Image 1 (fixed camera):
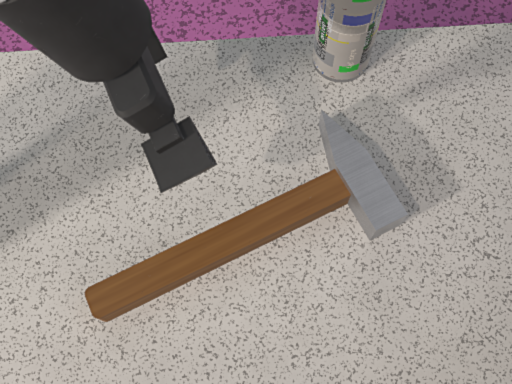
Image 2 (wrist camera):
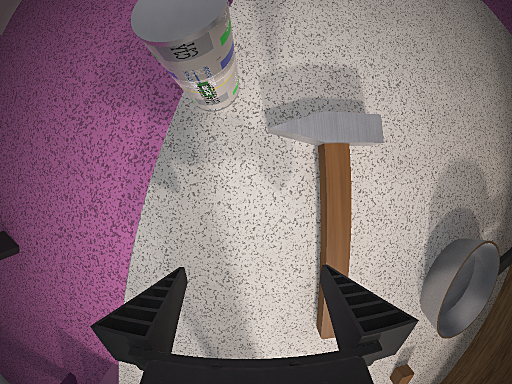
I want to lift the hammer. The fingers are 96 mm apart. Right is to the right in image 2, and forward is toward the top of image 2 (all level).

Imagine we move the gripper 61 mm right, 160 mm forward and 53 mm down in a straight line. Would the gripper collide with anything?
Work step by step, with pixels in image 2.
Path of the gripper's tip: [253, 276] to [317, 80]
Height above the table: 81 mm to 28 mm
After 157 mm, a finger hits the can at [202, 60].
Answer: Yes
